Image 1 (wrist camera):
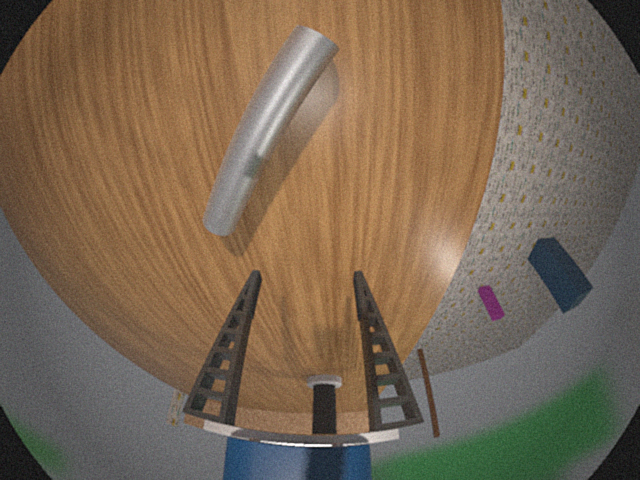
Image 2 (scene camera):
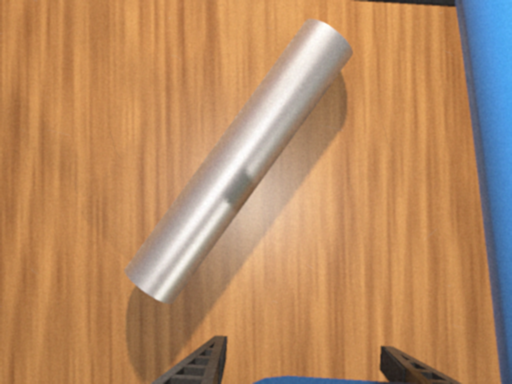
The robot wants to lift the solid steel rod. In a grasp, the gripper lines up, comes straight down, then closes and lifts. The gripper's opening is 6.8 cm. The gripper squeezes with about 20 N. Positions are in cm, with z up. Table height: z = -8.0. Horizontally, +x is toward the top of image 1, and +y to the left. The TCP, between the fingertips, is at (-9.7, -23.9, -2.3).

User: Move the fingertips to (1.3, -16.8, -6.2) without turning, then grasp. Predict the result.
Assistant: A finger hits the solid steel rod on the way in.

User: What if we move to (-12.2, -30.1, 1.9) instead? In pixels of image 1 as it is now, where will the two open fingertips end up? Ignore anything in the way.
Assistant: (347, 343) and (434, 335)

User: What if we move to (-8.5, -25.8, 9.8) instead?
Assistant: (262, 459) and (420, 451)

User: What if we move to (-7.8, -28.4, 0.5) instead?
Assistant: (322, 289) and (430, 285)

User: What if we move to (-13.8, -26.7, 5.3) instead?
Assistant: (297, 393) and (395, 389)
